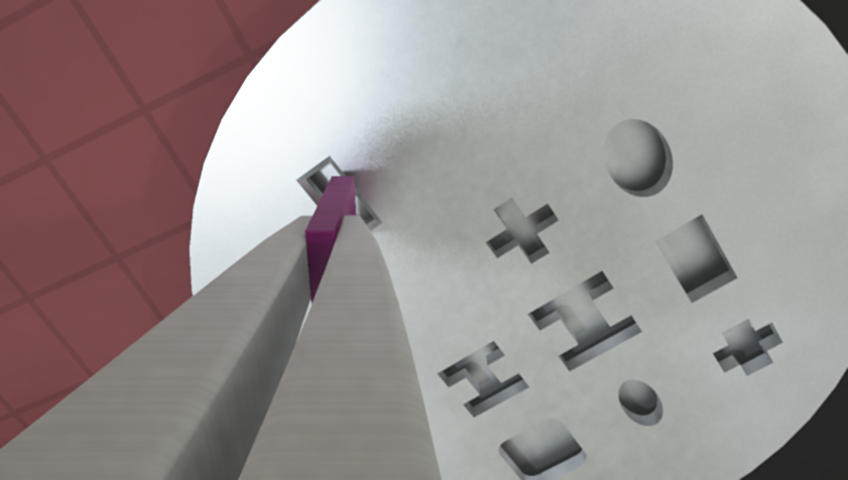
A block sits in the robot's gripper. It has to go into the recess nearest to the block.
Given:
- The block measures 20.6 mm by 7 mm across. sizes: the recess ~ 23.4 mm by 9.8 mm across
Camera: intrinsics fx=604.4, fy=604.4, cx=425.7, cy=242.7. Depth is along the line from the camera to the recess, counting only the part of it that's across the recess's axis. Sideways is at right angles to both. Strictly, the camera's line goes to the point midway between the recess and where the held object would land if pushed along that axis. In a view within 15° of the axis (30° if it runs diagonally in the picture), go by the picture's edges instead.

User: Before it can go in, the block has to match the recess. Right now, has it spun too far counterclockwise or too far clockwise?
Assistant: clockwise

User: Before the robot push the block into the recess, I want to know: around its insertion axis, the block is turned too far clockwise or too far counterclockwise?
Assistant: Too far clockwise

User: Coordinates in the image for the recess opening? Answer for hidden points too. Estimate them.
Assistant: (339, 201)

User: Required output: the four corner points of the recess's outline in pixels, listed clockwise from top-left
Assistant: (304, 181), (328, 164), (374, 221), (350, 237)

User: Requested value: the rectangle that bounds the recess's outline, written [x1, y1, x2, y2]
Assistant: [304, 164, 374, 237]

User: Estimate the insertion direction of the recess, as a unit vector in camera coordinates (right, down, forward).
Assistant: [0.00, -0.40, 0.92]

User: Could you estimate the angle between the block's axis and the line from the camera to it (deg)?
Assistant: 22

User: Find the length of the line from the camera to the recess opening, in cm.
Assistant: 19.6 cm

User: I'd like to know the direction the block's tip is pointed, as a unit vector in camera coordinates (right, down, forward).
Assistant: [0.00, -0.40, 0.92]

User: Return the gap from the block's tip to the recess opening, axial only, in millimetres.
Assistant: 3.8

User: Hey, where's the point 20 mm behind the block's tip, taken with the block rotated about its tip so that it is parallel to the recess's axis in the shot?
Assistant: (336, 231)

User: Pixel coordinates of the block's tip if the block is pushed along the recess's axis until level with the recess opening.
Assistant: (346, 203)
